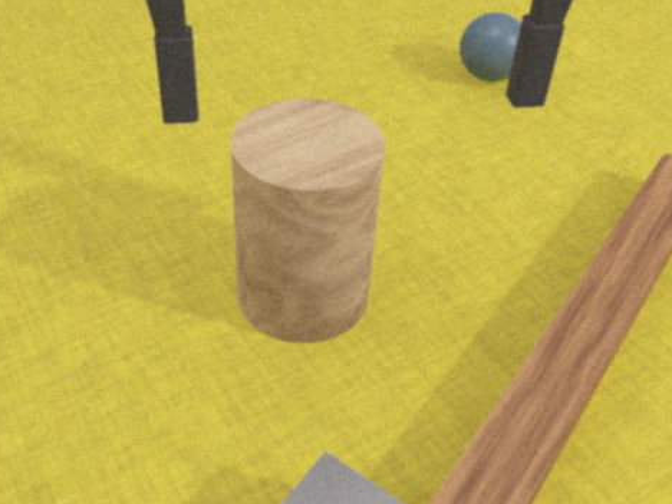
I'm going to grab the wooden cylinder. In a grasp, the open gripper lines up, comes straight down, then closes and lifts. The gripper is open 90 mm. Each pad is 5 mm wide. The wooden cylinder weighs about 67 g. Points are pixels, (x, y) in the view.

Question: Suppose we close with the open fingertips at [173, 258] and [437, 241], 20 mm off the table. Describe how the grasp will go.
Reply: It's held firmly, and lifts cleanly.
